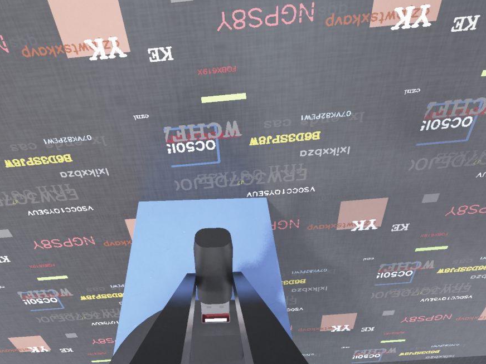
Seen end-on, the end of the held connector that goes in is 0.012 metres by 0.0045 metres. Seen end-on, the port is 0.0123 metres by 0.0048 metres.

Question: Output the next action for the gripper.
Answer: It's lined up and straight, so guide it straight in.
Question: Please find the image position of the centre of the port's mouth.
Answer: (215, 317)
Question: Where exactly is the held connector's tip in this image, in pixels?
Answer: (215, 309)
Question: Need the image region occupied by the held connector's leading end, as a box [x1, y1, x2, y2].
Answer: [201, 304, 229, 314]
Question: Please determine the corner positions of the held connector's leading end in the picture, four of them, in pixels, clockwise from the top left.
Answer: (201, 305), (228, 304), (229, 313), (201, 314)
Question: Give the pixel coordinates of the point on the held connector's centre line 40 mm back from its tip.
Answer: (213, 252)
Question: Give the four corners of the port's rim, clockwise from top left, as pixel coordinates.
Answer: (202, 312), (229, 312), (229, 321), (202, 322)
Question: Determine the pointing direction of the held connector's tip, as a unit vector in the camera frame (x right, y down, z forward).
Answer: [0.02, 0.76, 0.64]
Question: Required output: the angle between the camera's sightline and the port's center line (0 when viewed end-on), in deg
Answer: 29.1 deg
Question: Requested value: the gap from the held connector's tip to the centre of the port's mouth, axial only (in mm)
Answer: 6.8 mm
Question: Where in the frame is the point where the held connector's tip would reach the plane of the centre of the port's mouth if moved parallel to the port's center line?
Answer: (215, 317)
